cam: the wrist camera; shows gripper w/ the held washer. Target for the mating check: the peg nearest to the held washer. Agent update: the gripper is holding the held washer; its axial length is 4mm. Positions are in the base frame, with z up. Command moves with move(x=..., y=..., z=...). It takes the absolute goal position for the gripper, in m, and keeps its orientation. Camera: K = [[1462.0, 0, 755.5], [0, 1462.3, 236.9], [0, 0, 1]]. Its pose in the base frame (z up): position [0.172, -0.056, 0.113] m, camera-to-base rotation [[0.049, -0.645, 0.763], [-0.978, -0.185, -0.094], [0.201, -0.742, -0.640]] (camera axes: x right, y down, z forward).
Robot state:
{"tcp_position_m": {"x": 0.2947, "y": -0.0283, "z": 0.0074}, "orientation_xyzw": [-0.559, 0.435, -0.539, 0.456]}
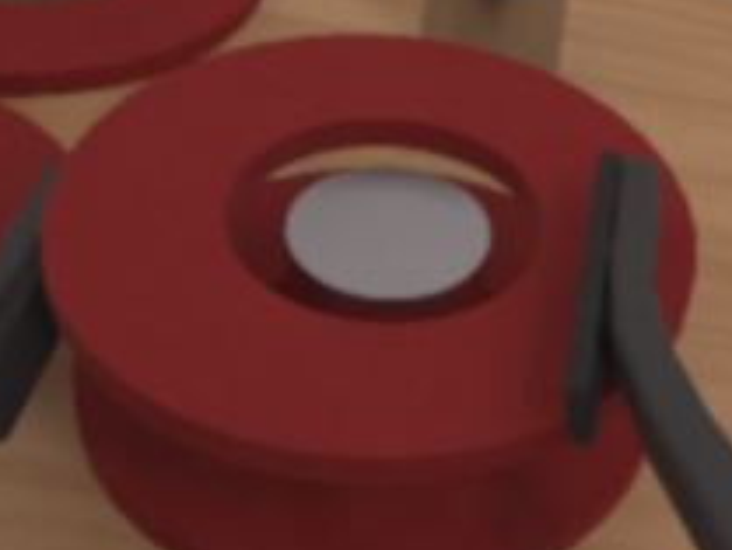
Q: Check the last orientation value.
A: [-0.559, 0.435, -0.539, 0.456]
